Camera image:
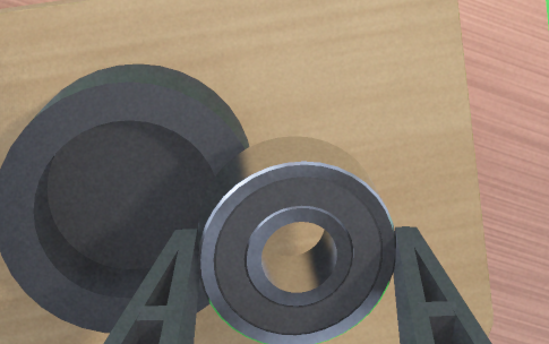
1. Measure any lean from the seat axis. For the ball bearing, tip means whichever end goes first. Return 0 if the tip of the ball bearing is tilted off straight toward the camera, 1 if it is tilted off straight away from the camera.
0

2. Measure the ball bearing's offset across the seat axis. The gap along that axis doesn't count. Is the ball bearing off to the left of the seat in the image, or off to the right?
It's off to the right.

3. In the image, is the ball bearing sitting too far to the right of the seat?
Yes

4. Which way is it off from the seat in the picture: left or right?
Right
